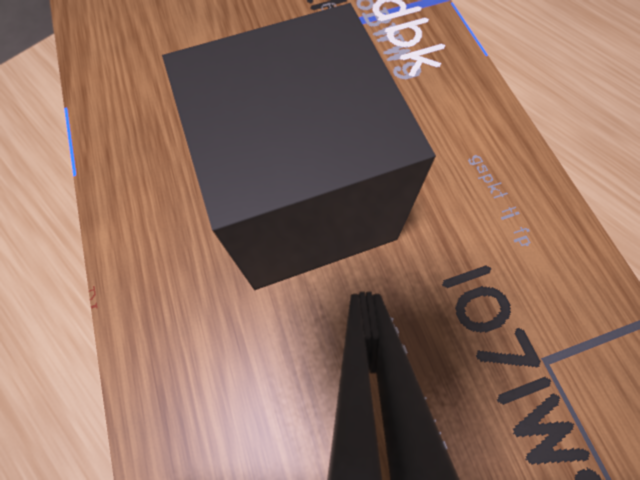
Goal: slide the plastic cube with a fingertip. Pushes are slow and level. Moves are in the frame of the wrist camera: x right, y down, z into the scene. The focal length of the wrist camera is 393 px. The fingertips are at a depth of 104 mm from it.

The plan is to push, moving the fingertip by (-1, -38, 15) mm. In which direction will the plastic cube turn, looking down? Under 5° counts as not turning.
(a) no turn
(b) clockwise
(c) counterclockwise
c

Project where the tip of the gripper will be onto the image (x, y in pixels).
(355, 175)

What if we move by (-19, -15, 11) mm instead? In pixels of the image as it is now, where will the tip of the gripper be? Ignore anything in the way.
(294, 250)

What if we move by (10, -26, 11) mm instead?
(394, 214)

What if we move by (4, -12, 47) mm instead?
(361, 255)

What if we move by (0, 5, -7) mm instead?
(368, 333)

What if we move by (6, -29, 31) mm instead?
(372, 209)

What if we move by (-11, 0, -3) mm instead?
(321, 308)

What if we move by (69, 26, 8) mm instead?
(601, 393)
